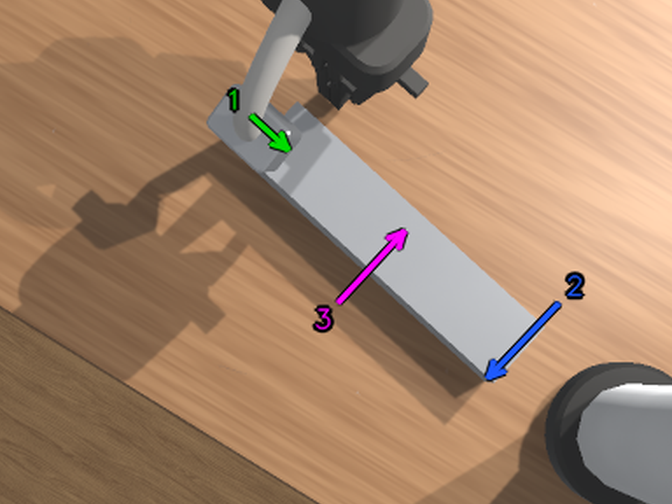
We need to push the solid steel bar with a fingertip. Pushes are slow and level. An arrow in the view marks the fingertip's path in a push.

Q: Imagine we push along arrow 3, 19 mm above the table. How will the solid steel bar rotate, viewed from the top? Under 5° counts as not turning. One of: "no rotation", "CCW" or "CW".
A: no rotation
